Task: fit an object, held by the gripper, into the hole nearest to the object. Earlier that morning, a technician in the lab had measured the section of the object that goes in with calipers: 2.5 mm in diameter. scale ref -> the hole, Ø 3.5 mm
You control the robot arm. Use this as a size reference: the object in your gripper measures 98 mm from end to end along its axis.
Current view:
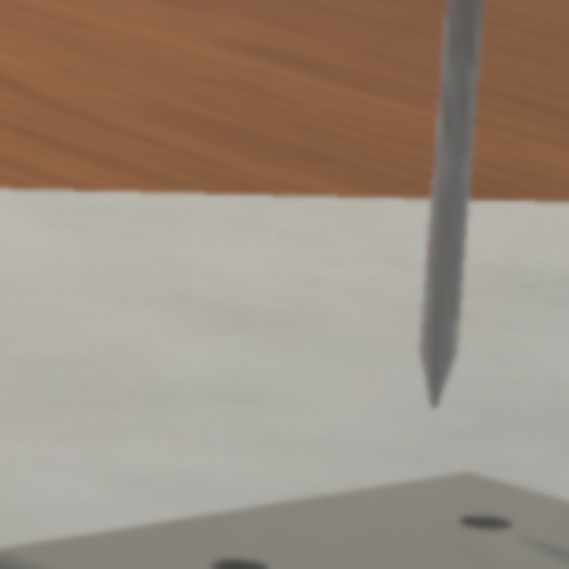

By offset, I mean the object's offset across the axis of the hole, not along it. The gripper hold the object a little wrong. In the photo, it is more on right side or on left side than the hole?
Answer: Left side
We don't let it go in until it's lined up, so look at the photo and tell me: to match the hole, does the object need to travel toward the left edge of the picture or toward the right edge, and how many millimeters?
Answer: Toward the right edge, 4.2 mm
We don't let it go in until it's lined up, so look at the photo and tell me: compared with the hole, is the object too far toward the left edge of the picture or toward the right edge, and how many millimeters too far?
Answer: Toward the left edge, 4.2 mm
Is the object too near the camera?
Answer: No
